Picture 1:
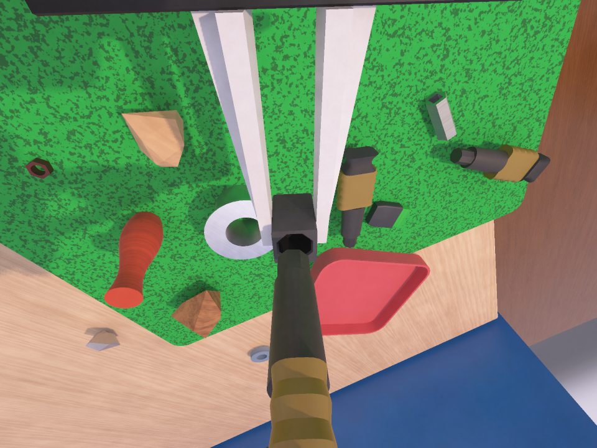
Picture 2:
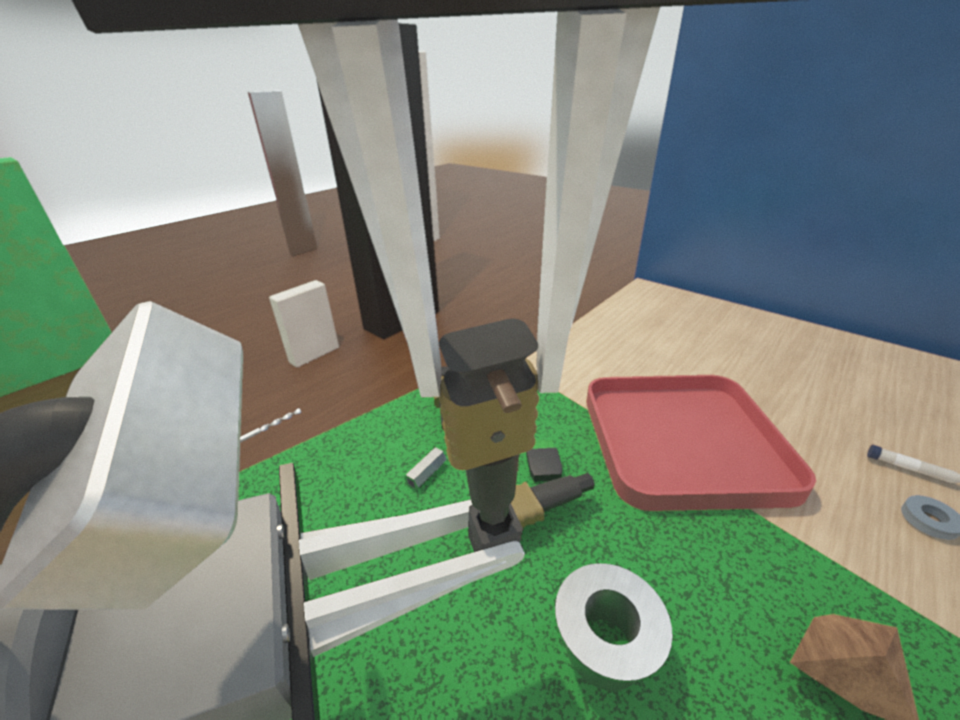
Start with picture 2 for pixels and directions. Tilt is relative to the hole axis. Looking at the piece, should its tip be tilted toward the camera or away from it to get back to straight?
toward

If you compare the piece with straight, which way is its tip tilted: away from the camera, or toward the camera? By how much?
Away from the camera, 2 degrees

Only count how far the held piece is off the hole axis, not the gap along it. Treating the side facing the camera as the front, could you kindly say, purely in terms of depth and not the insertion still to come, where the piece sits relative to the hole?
In front of it

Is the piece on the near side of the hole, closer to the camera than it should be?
Yes

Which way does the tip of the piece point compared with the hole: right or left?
Right

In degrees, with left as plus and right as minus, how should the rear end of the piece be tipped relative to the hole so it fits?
-3°

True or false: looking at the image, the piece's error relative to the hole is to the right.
False

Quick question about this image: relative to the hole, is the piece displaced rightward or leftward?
It's displaced leftward.

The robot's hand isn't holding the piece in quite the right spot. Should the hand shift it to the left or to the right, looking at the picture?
It should shift it to the right.
